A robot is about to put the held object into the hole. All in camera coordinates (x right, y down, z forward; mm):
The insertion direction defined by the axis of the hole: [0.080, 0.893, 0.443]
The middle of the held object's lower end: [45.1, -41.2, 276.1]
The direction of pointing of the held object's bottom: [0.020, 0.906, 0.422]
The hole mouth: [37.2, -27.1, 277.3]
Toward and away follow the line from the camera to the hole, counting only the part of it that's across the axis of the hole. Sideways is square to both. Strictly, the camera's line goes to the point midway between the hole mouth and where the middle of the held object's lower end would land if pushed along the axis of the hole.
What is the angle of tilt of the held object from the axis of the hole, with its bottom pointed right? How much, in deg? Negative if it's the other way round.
-3

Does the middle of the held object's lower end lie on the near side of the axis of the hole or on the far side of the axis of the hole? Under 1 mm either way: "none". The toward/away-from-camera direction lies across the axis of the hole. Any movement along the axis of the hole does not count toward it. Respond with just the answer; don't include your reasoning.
Far side

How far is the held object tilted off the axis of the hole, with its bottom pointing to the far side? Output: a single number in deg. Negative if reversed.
-2

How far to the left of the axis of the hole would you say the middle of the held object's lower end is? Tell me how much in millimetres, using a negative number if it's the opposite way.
-8.3
